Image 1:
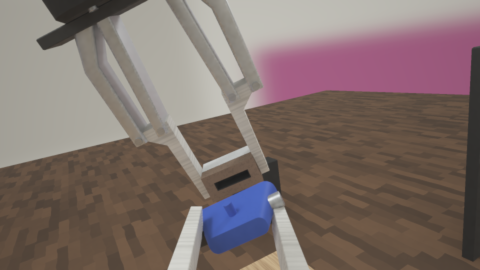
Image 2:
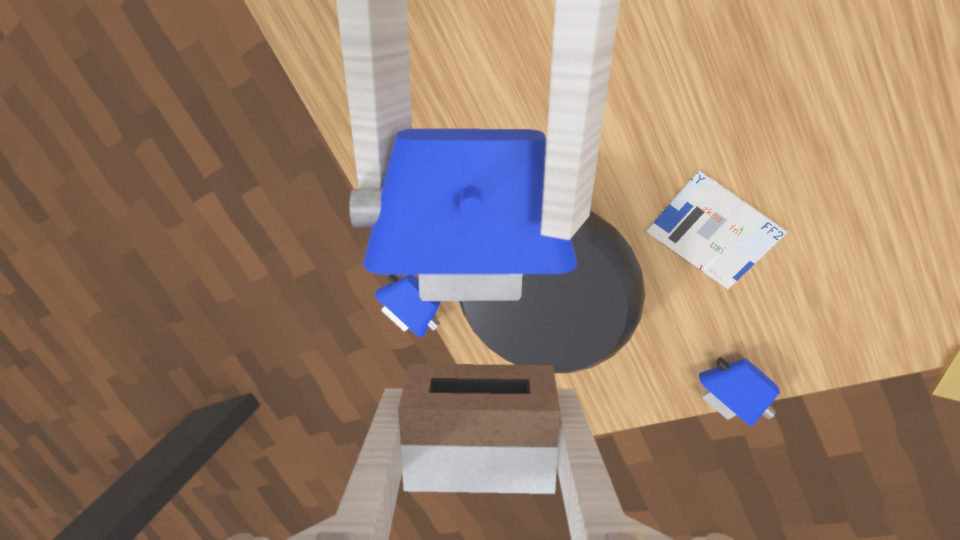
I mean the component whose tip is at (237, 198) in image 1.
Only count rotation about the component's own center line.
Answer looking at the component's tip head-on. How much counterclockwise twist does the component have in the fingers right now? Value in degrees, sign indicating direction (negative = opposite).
-26.2
